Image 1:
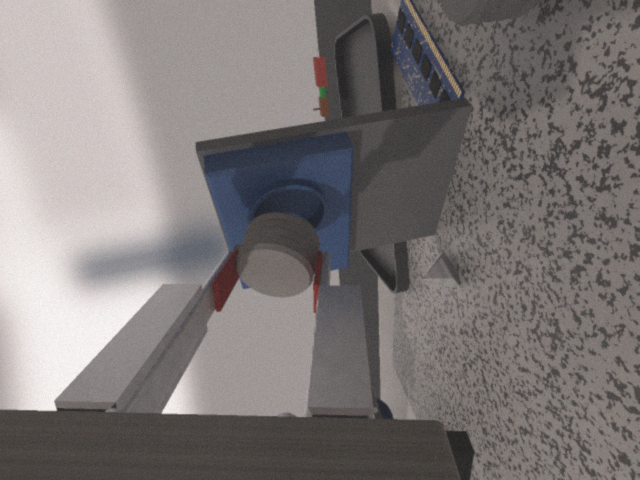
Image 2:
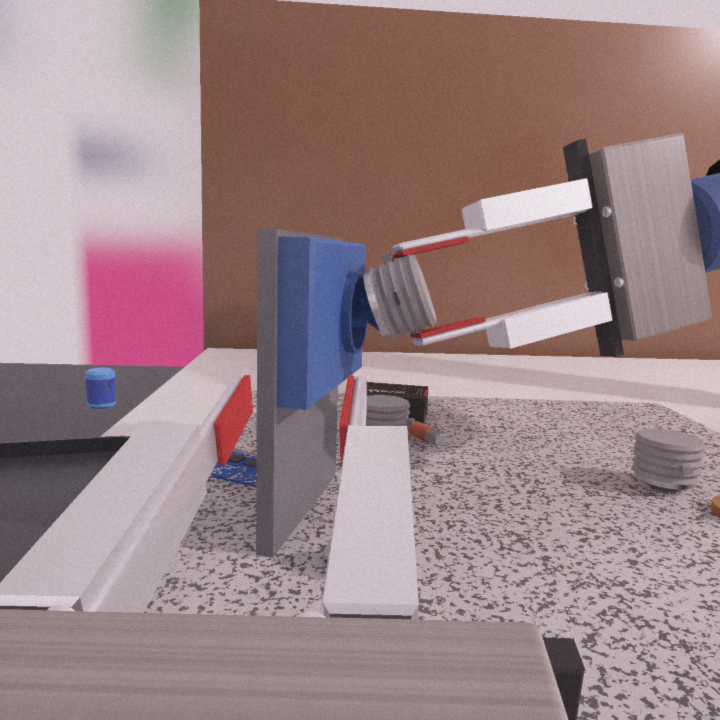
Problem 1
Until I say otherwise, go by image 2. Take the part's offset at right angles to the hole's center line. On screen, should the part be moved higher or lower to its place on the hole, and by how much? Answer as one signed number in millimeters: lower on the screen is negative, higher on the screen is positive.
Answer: -2.0 mm
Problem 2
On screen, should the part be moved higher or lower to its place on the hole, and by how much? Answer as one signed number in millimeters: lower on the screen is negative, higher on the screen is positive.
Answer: -2.0 mm
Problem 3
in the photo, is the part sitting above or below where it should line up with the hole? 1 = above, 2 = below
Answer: 1
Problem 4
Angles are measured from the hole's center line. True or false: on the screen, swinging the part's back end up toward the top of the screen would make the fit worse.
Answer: True
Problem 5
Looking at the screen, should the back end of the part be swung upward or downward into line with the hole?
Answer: downward
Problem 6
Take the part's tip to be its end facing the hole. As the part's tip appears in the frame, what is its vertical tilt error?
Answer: Tip tilted down
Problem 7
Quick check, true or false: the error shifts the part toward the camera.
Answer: True
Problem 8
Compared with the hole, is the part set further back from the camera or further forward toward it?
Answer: Further forward
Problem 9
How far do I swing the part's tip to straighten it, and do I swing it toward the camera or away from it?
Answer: 2°, away from the camera
